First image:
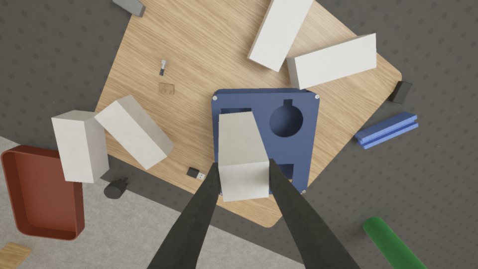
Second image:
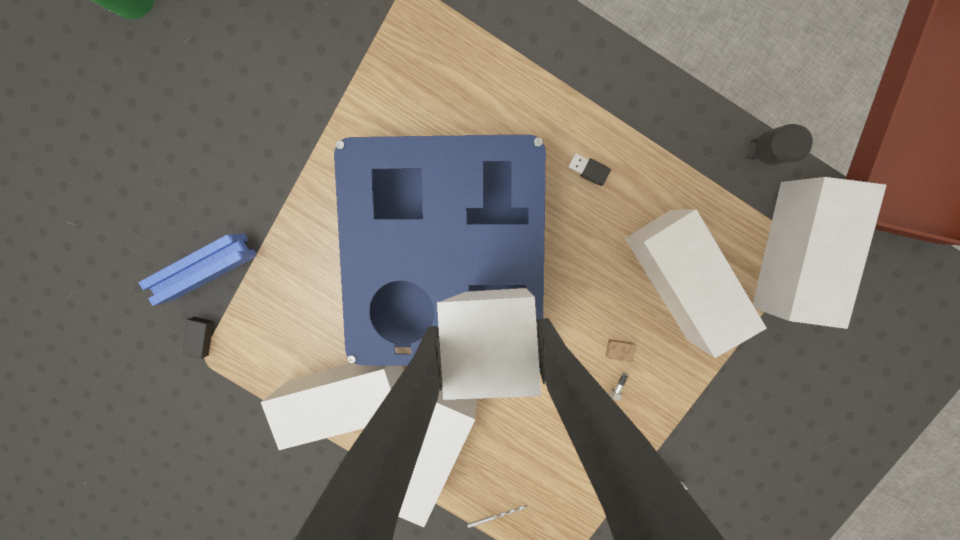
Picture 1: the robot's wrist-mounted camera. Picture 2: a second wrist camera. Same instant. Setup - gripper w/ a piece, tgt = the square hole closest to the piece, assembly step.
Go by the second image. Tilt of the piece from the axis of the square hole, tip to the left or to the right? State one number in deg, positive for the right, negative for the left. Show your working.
Tip at [497, 320]
50 mm back along its center line: [494, 331]
If it were straight, that would be at [498, 344]
The difference has a component of 4.0 px to the left
At about 1.78 px/mm, that's 4.0 / 1.78 = 2.2 mm
Its tail end leans asin(2.2 / 50) = 3° that way, so its tip points to the right
So: 3
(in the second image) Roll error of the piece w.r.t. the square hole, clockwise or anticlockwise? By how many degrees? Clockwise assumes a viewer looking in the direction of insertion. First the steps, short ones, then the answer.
Across its tip, its midline runs from [467, 322] to [528, 318]
Matched to the square hole, that would run from [467, 320] to [528, 320]
So it's rolled about 4° anticlockwise
So: anticlockwise, 4 degrees
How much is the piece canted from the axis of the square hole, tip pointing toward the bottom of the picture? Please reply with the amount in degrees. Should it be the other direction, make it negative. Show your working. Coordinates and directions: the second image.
Tip at [497, 320]
50 mm back along its center line: [494, 331]
If it were straight, that would be at [498, 344]
The difference has a component of 12.7 px toward the top of the picture
At about 1.72 px/mm, that's 12.7 / 1.72 = 7.4 mm
Its tail end leans asin(7.4 / 50) = 9° that way, so its tip points toward the bottom of the picture
So: 9
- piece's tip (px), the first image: [236, 127]
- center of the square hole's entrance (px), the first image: [236, 122]
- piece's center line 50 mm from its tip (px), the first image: [239, 148]
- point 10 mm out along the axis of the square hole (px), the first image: [236, 124]
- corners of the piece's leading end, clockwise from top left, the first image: [219, 114], [252, 111], [252, 139], [222, 142]
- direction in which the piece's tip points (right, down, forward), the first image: [-0.08, -0.50, 0.86]
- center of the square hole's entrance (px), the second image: [497, 313]
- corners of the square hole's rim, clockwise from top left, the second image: [468, 284], [526, 284], [525, 340], [469, 340]
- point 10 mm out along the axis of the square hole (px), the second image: [497, 316]
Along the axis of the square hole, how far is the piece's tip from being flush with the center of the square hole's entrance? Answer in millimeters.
Hard to tell at this size: roughly 3 to 33 mm. A closer look would settle it.
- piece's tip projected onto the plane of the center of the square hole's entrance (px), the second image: [497, 313]
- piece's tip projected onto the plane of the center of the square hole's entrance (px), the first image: [236, 122]
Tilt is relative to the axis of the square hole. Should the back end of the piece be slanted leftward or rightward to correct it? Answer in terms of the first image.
It should be slanted leftward.
